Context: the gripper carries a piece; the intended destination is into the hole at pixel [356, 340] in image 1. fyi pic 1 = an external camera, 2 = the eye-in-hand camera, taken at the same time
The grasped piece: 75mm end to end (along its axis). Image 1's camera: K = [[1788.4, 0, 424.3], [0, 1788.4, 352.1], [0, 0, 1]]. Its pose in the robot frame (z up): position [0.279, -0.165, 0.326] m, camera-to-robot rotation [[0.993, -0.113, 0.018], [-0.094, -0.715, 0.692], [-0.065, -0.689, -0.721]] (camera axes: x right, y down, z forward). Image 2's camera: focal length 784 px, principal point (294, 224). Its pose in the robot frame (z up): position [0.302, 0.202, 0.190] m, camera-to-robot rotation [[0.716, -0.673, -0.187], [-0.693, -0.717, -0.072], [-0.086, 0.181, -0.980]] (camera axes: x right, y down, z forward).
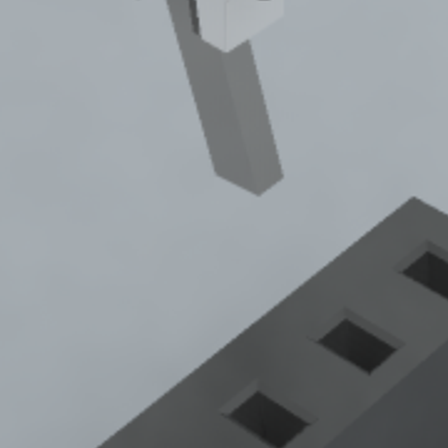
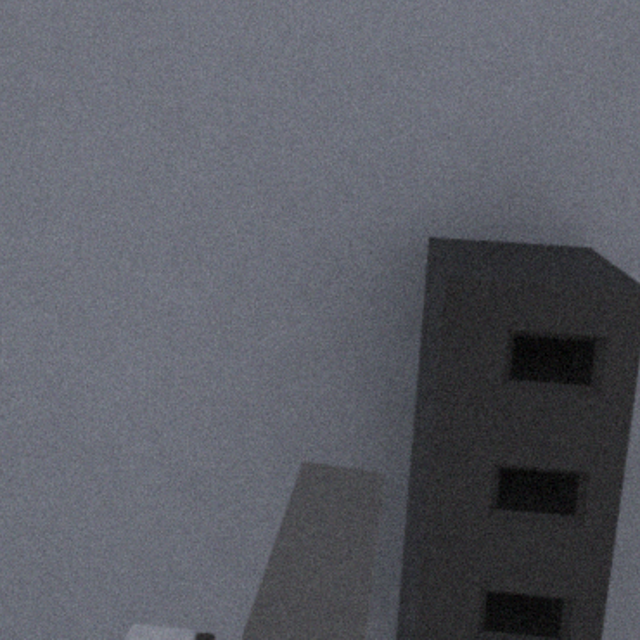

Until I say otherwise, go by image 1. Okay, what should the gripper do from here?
Tilt the piece's rear end 4° right and 3° closer to the camera, pivoting on its tip. Move the piece 18 mm right and 37 mm closer to the camera. Then guide it straight in.
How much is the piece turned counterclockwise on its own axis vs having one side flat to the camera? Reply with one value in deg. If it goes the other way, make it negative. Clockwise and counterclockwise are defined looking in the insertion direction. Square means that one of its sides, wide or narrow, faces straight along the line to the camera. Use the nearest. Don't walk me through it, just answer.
+34
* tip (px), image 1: (250, 178)
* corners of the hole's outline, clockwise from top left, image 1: (316, 336), (344, 313), (396, 344), (368, 368)
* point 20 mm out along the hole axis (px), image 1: (347, 276)
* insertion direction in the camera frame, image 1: [0.06, 0.69, 0.72]
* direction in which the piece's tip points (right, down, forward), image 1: [0.14, 0.72, 0.68]
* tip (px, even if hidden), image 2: (342, 486)
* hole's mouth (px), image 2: (539, 496)
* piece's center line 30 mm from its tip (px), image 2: (317, 594)
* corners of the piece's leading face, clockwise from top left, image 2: (306, 463), (381, 474), (378, 509), (304, 497)
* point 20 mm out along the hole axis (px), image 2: (563, 554)
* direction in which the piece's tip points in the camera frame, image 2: [0.18, -0.19, 0.97]
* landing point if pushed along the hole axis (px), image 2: (345, 435)
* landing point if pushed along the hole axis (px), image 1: (261, 243)
